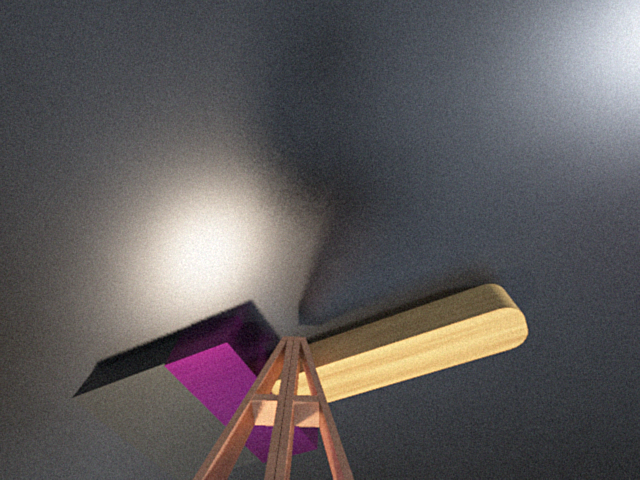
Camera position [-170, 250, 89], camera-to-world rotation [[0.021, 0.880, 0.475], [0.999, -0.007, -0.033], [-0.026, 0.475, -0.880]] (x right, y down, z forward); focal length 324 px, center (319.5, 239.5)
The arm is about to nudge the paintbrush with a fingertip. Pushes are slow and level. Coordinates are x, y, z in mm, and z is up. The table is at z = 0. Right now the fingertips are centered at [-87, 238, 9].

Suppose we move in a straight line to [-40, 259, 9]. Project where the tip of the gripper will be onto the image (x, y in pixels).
[353, 428]

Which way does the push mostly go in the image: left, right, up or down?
down

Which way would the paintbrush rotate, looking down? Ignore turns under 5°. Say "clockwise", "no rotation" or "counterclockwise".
clockwise

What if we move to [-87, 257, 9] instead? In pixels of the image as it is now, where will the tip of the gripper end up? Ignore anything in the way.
[351, 345]

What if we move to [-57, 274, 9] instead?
[394, 402]

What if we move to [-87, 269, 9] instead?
[385, 345]
